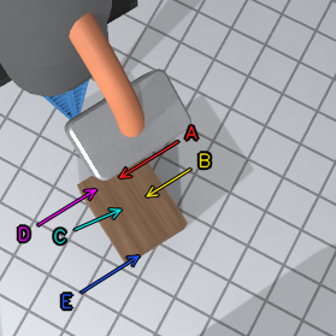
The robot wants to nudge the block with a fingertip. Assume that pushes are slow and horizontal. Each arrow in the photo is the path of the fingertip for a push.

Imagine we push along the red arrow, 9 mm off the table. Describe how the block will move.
It slides, and turns counterclockwise by about 30° (seen from above).
